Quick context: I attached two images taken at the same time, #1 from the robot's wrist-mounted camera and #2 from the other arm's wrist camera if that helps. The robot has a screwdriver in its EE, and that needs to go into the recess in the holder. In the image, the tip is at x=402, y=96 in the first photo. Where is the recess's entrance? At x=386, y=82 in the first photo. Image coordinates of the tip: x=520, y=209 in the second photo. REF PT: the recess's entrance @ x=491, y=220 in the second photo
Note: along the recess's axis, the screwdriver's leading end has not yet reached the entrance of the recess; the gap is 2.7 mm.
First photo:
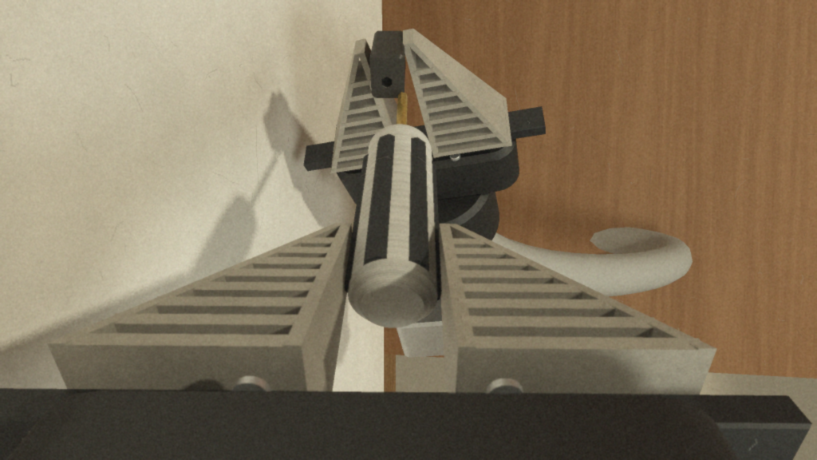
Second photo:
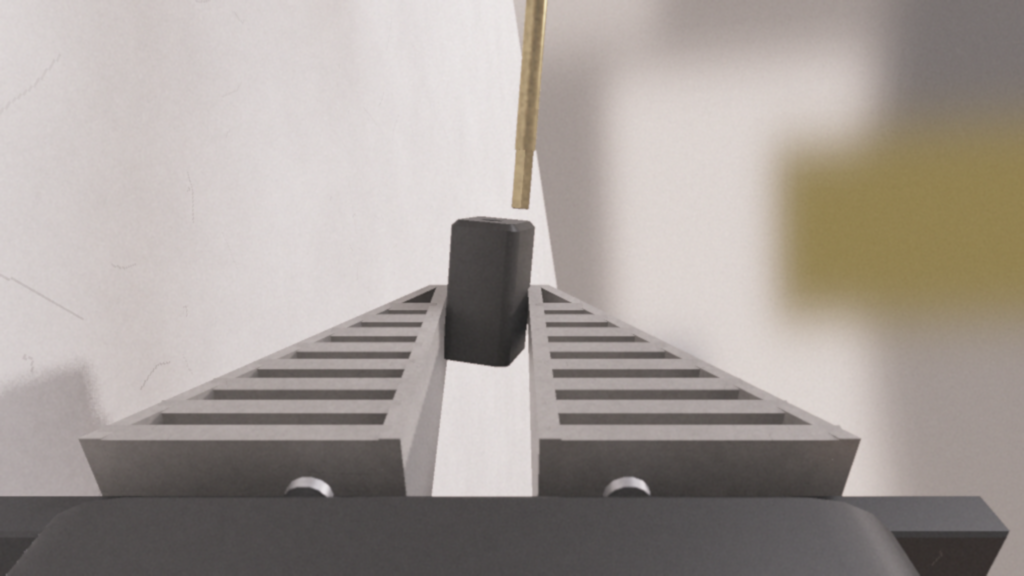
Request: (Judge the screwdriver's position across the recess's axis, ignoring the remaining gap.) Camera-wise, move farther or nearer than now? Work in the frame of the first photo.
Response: Nearer
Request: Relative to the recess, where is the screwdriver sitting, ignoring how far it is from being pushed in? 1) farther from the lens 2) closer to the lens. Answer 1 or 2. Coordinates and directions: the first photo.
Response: 1
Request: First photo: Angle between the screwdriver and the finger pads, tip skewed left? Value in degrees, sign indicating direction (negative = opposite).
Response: 0
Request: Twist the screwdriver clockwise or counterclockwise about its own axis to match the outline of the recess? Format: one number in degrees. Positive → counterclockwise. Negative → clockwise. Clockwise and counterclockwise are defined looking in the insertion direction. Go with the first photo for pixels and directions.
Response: -15
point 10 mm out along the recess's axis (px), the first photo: x=385, y=94
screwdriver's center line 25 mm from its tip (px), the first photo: x=401, y=128
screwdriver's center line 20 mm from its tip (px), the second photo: x=529, y=90
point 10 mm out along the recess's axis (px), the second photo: x=495, y=164
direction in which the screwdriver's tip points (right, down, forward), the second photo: [-0.08, 0.98, 0.16]
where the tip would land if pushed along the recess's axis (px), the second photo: x=518, y=224
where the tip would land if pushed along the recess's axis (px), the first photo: x=402, y=93
